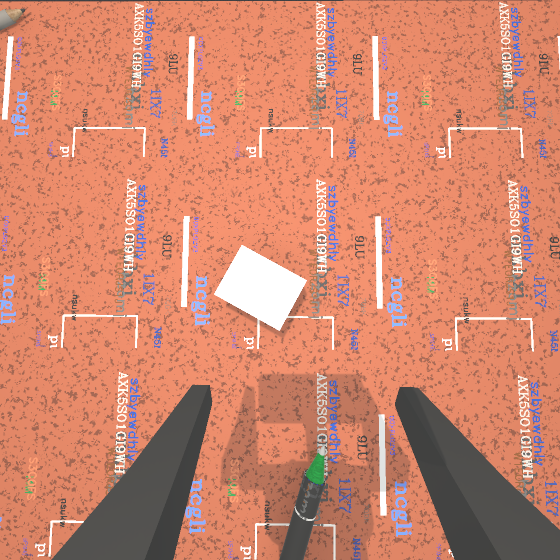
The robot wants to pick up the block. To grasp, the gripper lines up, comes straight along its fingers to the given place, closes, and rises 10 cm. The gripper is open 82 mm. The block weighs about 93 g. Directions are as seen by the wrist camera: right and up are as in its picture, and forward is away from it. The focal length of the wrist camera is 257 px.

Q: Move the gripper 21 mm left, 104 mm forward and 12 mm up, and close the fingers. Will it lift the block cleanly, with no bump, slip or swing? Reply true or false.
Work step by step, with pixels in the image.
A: Open fingertips: (218, 324) and (315, 325)
Their height above the table: 19 mm
Way in: clear.
The fingers overlap it by 14 mm from their tips.
They only catch its edge, so the first finger pushes it aside.
Answer: false
